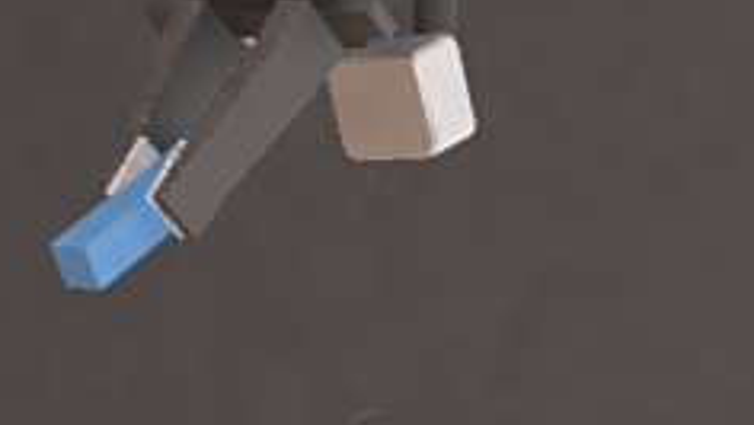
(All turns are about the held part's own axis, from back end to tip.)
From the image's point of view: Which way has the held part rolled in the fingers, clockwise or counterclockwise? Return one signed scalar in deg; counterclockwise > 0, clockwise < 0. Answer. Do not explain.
1.3

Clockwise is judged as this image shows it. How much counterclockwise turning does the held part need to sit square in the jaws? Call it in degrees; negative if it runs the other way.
-1.3
